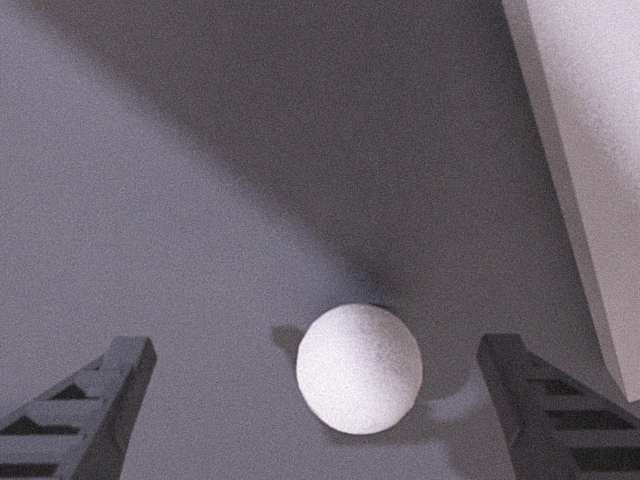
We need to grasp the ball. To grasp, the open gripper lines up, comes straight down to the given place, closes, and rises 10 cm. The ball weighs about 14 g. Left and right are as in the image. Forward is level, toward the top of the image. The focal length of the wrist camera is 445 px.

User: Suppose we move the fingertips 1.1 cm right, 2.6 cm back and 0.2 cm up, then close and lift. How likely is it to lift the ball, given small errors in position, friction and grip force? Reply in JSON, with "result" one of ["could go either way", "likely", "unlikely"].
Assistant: {"result": "unlikely"}

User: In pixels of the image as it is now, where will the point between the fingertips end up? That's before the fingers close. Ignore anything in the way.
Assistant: (361, 419)

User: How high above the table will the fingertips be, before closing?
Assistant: 3.4 cm
